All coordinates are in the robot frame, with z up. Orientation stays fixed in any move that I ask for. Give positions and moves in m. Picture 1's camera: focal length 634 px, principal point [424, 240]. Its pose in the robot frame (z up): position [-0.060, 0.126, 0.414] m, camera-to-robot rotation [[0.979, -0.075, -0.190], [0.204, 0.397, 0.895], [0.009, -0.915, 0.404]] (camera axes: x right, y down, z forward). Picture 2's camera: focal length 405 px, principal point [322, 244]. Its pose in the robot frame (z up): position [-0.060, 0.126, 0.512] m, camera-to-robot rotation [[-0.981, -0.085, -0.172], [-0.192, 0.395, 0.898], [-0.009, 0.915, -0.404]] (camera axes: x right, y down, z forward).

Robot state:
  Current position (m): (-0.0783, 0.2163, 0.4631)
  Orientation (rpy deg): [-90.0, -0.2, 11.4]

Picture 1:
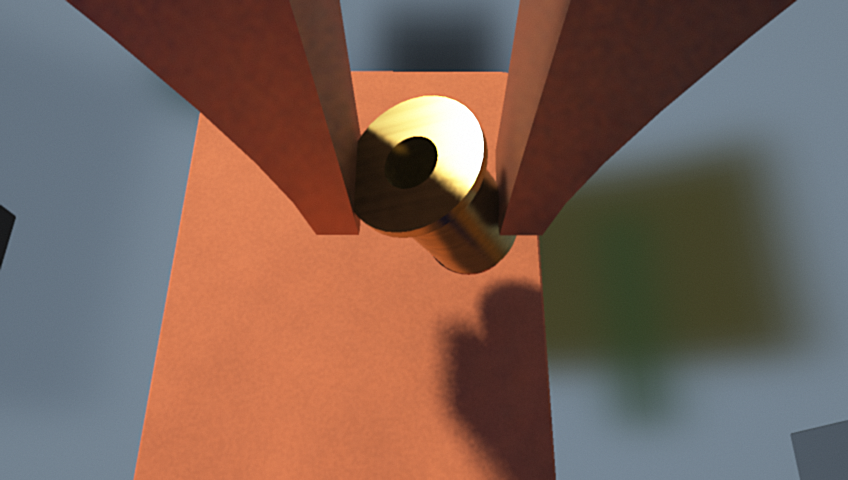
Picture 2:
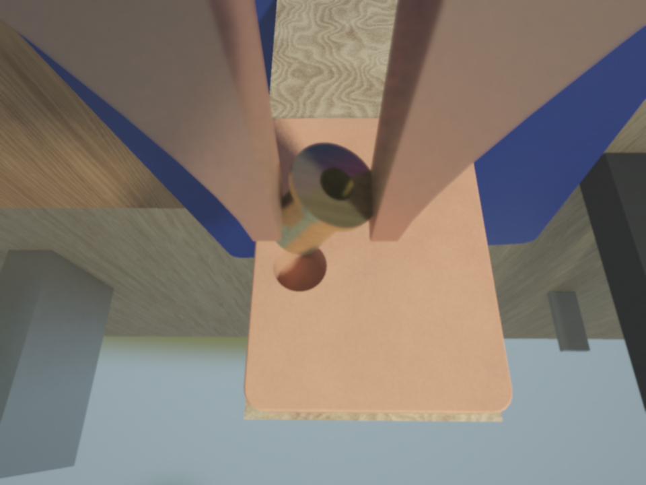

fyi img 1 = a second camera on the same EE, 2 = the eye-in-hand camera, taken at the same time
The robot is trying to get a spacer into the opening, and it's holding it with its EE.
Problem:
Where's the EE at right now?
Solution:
(-0.0783, 0.2163, 0.4631)
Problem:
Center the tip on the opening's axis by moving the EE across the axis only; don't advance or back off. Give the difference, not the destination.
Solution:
(-0.0001, 0.0000, 0.0057)
